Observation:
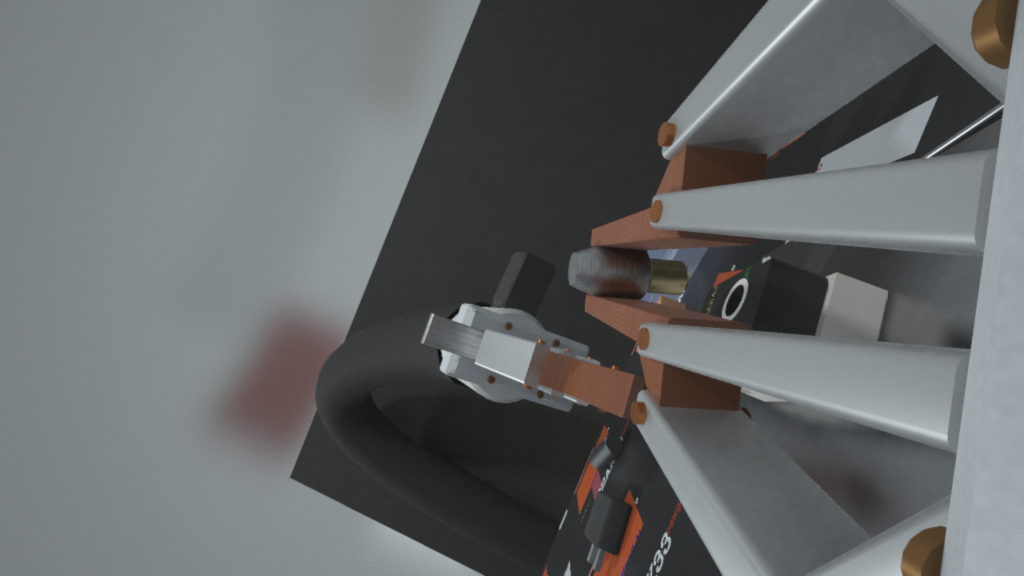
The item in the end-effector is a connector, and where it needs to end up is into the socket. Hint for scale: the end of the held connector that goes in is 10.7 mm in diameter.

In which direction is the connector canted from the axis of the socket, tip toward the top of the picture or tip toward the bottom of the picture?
up

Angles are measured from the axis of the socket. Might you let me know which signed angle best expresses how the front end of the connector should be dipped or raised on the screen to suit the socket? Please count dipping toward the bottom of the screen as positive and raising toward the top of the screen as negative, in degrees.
+15°

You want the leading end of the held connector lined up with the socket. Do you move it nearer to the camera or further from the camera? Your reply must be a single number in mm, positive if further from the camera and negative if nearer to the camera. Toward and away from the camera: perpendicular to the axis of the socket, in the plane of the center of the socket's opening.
+4.2

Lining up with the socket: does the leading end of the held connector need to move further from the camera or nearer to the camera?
further

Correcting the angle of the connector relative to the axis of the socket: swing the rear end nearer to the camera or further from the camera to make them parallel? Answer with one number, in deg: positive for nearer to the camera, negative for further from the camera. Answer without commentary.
-16

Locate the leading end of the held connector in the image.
(683, 278)

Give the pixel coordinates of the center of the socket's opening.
(734, 300)

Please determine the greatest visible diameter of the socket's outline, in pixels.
35

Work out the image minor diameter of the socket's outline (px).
12

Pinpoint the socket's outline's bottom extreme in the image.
(727, 316)

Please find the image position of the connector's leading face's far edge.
(677, 277)

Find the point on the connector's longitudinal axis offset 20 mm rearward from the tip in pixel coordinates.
(621, 273)

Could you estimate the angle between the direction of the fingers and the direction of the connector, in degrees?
90

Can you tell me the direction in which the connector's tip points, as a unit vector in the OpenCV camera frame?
[0.99, 0.08, 0.09]

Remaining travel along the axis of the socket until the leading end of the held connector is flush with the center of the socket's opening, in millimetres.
17.9 mm

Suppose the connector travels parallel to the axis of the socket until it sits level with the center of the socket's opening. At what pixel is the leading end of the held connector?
(740, 300)
